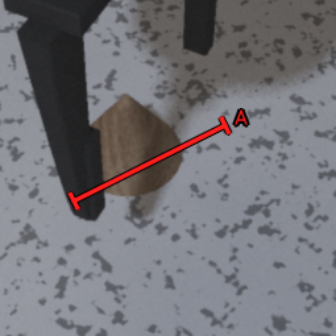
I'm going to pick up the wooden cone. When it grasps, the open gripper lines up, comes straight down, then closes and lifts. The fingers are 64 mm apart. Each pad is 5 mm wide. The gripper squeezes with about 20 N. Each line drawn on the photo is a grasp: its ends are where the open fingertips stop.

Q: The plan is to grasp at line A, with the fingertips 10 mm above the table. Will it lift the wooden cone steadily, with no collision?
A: No
